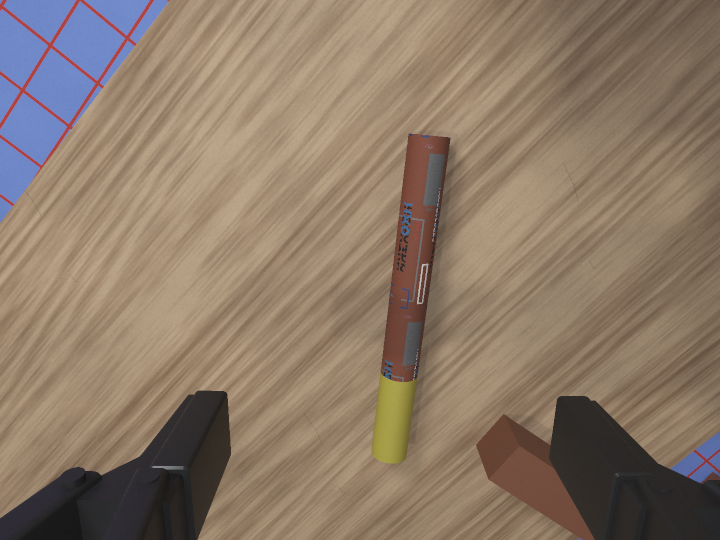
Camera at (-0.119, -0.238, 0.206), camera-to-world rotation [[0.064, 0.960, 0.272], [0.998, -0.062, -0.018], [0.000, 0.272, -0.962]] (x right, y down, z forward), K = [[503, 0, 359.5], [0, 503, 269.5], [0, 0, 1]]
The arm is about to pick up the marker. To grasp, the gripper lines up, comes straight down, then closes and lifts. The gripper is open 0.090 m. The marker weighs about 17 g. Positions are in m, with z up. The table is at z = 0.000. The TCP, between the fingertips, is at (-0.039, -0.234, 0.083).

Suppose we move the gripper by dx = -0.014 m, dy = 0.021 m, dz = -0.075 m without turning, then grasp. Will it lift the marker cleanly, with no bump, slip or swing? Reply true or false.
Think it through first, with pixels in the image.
Open fingertips: (320, 288) and (537, 291)
Their height above the table: 0.008 m
Way in: clear.
The fingers overlap it by 0.008 m from their tips.
Width at the pads: 0.016 m
Once gripped, the pads press on it head-on.
Weight: about 17 g
Center of mass: (407, 308), 0.008 m horizontally from the middle of where it's gripped
The pads can hold that.
Answer: true
